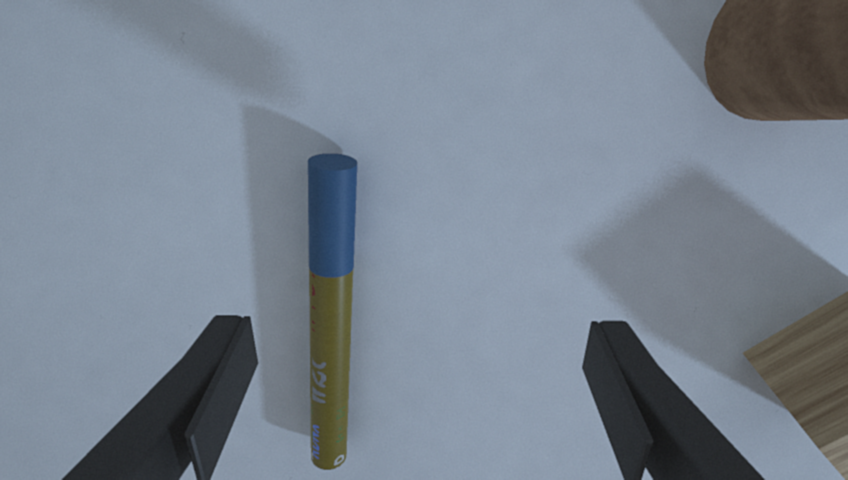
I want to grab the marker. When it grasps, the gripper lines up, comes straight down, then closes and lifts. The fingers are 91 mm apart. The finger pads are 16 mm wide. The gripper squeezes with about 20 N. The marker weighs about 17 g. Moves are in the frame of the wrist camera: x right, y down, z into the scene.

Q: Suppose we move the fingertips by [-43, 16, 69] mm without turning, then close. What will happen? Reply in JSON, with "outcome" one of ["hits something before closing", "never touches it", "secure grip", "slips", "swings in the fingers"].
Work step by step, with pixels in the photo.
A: Open fingertips: [202, 346] and [427, 350]
Their height above the table: 5 mm
Way in: clear.
The fingers overlap it by 11 mm from their tips.
Width at the pads: 17 mm
Once gripped, the pads press on it head-on.
Weight: about 17 g
Center of mass: [330, 330], 11 mm horizontally from the middle of where it's gripped
The pads can hold that.
Answer: {"outcome": "secure grip"}

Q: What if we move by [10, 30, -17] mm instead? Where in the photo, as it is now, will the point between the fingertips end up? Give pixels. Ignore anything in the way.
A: [460, 478]

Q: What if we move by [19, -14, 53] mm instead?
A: [472, 277]

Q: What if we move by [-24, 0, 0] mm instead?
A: [334, 342]
